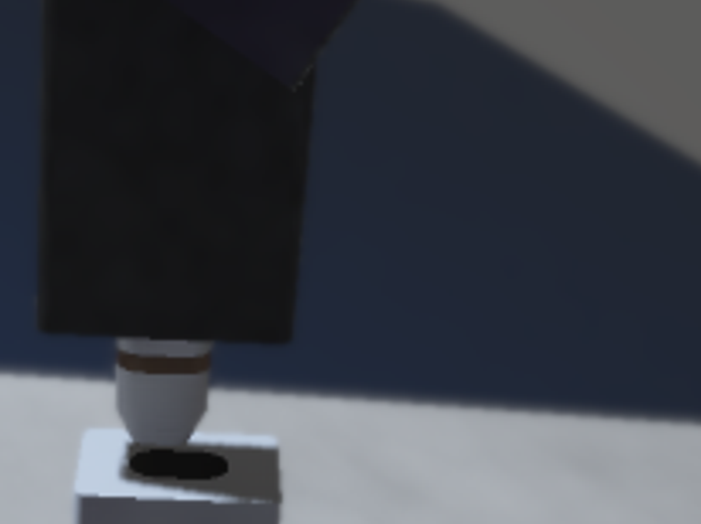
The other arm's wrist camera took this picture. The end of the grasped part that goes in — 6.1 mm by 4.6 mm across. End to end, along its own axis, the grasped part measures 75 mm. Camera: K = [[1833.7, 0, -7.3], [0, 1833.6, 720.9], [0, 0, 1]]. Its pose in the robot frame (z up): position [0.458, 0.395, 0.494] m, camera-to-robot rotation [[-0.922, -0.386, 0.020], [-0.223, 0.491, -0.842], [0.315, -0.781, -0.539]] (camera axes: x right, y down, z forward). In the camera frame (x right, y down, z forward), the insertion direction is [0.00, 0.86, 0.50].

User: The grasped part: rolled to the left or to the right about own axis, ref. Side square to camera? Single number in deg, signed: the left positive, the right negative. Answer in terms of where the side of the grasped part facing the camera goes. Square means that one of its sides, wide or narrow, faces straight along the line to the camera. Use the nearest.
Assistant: 2
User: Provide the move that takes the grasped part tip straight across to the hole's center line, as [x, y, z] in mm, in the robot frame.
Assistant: [-1.5, 1.6, 0.5]
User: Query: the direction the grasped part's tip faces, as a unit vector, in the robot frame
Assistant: [-0.32, 0.00, -0.95]
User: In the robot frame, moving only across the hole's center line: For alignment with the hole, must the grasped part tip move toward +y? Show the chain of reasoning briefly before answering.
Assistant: Move to the right ≈ 1.4 mm, along [-0.94, -0.12, 0.32]
Move further from the camera ≈ -1.8 mm, along [0.12, -0.99, -0.04]
y: 1.4 × -0.12 + -1.8 × -0.99 = 1.6 mm
=> yes
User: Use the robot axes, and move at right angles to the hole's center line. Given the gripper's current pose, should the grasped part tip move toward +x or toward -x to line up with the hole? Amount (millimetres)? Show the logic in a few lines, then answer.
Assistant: Move to the right ≈ 1.4 mm, along [-0.94, -0.12, 0.32]
Move further from the camera ≈ -1.8 mm, along [0.12, -0.99, -0.04]
x: 1.4 × -0.94 + -1.8 × 0.12 = -1.5 mm
=> 1.5 mm -x
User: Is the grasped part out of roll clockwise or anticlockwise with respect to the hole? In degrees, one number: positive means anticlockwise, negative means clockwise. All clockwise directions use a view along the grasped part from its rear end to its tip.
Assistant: -2
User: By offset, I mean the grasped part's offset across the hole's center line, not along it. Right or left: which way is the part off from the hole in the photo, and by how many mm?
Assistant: Left, 1.4 mm
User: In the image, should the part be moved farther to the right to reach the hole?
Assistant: Yes
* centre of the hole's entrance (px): (178, 464)
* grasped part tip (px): (159, 436)
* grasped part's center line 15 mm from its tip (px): (171, 211)
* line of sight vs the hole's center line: 68°
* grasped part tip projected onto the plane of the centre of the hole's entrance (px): (158, 453)
